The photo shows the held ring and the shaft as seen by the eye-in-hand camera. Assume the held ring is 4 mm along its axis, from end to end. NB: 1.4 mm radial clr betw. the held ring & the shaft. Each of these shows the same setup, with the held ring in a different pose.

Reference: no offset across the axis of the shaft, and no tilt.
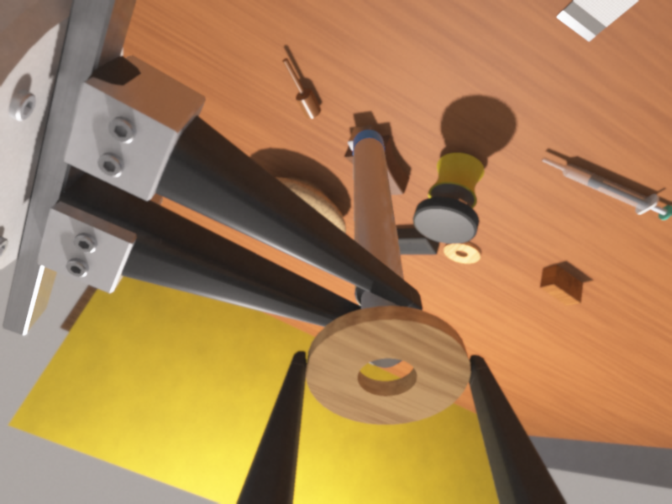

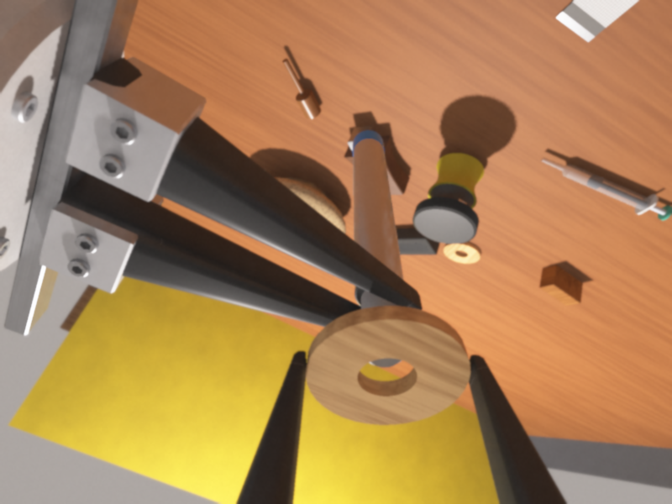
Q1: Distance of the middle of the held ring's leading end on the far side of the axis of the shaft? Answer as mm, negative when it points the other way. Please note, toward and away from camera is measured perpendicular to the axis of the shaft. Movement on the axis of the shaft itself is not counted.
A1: 0
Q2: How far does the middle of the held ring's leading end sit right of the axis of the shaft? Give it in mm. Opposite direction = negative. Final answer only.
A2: 0
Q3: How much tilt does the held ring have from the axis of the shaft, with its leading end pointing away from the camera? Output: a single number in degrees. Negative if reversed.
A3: 0
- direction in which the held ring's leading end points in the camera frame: [0.02, -0.59, 0.81]

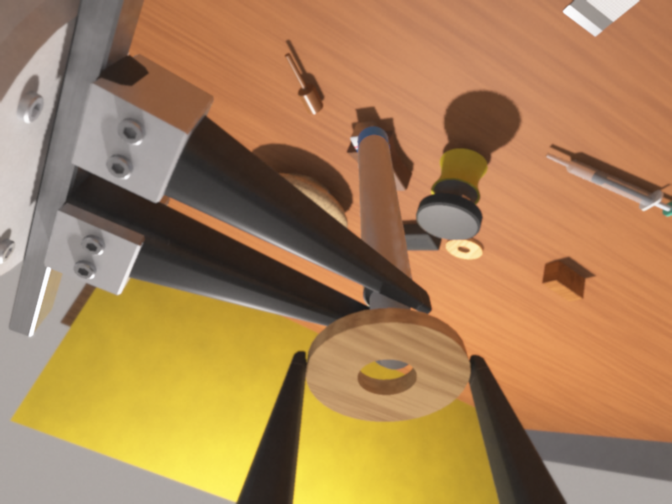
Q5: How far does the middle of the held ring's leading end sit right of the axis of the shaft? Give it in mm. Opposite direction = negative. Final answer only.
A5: -2
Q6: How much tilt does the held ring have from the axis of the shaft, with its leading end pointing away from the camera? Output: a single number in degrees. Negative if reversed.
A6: -2
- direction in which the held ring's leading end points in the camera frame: [0.02, -0.62, 0.78]

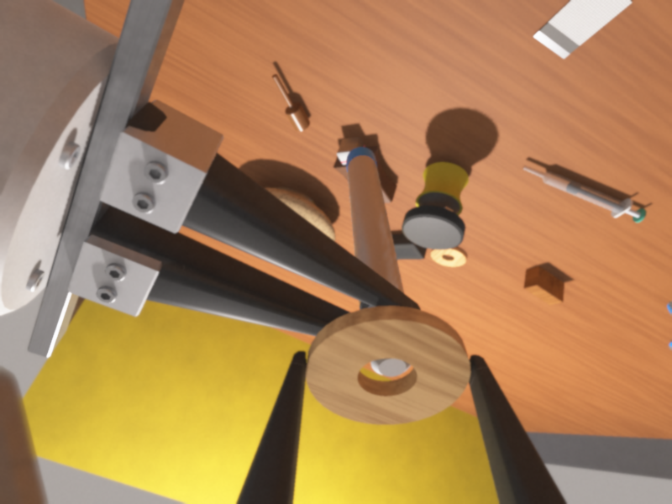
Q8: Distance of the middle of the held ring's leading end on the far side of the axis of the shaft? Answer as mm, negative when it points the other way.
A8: -10
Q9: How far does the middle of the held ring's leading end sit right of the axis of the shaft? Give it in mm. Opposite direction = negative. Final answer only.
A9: -1
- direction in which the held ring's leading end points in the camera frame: [0.03, -0.59, 0.81]

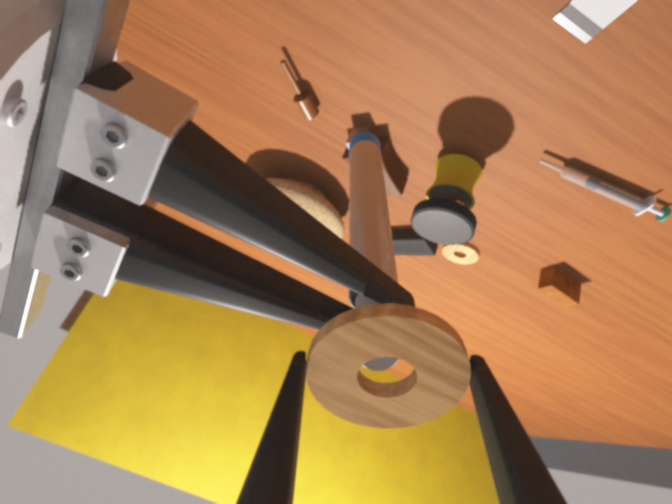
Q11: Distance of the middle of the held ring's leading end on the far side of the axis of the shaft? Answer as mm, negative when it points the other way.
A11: -1
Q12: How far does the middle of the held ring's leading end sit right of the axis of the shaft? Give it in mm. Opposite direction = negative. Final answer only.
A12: 2
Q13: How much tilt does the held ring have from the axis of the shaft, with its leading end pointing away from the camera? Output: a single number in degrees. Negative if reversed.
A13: 3
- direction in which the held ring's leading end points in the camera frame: [0.06, -0.55, 0.84]

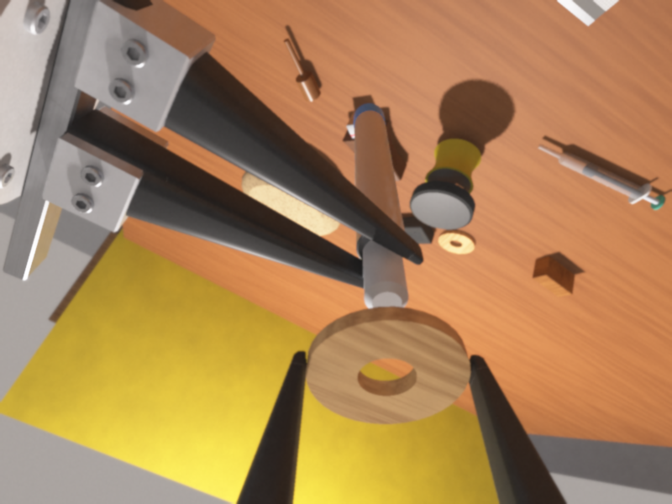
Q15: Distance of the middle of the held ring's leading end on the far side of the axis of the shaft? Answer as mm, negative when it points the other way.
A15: 9
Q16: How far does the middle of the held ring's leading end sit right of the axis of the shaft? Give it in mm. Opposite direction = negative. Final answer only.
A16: -1
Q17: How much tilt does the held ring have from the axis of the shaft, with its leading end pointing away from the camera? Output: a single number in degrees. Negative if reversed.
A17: -1
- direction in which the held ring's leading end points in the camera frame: [0.03, -0.60, 0.80]

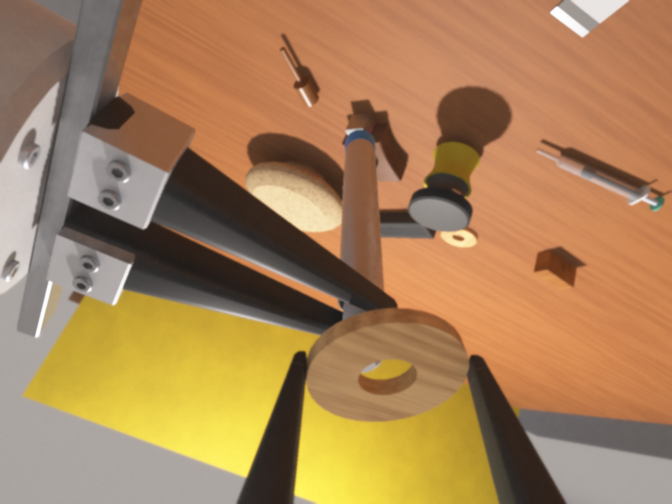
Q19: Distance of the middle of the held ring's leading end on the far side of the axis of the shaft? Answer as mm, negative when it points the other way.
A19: -10
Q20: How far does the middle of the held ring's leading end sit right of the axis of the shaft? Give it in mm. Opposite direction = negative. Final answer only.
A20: 6
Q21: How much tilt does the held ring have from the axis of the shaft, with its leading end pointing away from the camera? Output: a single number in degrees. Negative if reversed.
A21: 1
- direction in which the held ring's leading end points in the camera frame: [-0.06, -0.62, 0.78]

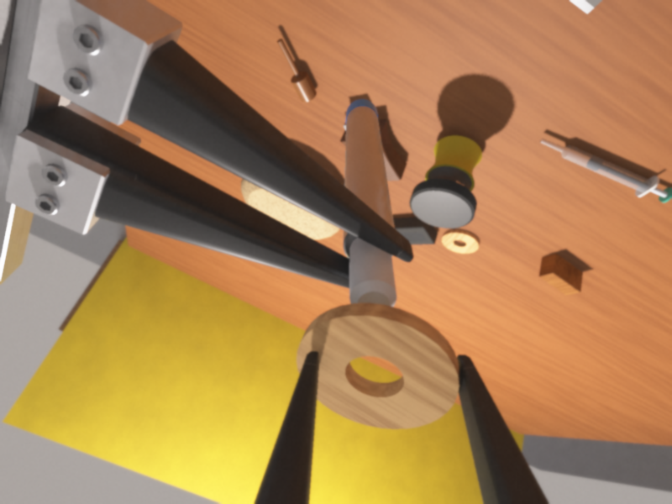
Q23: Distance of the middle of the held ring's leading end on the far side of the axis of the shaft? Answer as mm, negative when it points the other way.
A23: 14
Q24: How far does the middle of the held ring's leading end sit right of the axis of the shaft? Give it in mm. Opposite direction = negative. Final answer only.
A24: 0
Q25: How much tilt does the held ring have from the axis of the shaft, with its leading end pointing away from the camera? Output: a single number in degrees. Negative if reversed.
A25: 2
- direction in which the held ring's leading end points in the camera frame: [0.24, -0.55, 0.80]
